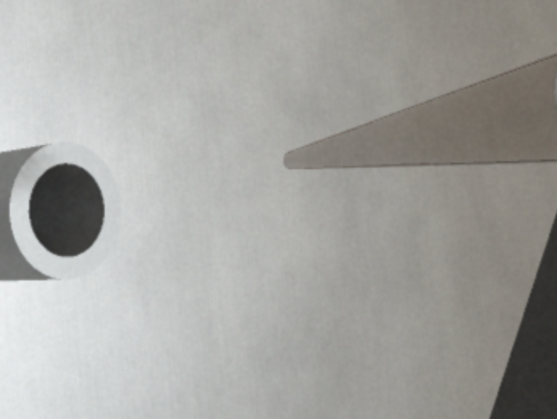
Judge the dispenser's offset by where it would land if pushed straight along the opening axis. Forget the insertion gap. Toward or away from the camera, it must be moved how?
Toward the camera

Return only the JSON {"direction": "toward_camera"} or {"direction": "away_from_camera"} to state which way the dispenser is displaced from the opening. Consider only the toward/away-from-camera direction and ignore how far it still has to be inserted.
{"direction": "away_from_camera"}

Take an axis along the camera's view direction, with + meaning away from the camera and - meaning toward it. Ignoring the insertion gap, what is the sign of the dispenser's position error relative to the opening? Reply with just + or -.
+

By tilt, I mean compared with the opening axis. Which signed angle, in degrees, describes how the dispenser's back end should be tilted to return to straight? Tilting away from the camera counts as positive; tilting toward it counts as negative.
+9.7°

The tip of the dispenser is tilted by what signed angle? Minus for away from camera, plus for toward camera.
-9.7°

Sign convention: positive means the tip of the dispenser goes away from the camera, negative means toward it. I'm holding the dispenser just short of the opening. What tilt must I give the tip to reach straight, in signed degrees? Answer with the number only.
-9.7

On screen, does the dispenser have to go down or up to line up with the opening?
Down

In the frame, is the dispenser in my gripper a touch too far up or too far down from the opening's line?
up

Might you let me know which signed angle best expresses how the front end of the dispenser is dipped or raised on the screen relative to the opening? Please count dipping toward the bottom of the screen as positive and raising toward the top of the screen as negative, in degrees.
+2.3°

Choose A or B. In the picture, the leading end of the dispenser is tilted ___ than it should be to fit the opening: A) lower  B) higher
A
